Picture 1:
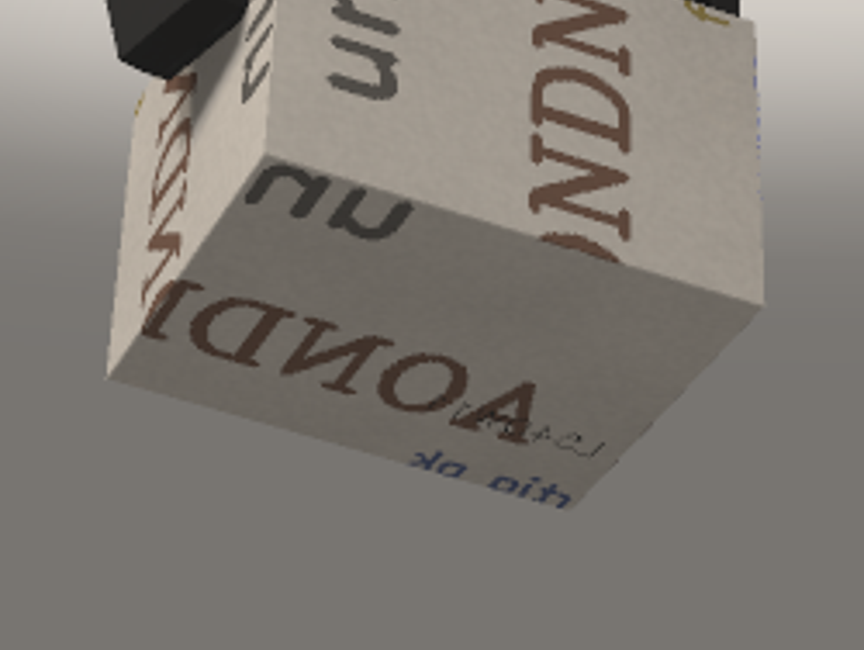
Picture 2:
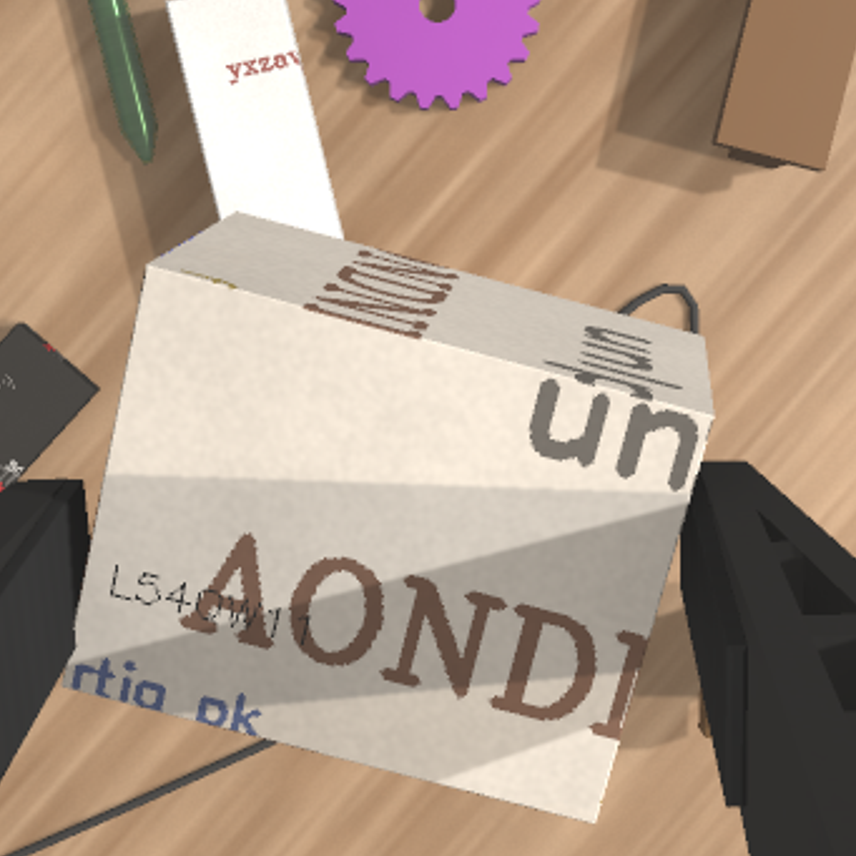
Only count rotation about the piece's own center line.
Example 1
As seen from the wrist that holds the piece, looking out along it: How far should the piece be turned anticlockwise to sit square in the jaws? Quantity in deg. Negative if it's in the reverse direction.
16
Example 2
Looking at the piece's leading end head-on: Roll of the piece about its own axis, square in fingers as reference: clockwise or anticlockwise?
Anticlockwise
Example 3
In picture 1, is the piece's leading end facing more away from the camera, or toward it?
Toward
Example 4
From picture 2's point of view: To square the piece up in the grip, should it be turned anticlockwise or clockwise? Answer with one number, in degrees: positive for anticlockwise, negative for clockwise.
16
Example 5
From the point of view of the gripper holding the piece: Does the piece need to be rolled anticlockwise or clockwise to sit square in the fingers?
Anticlockwise
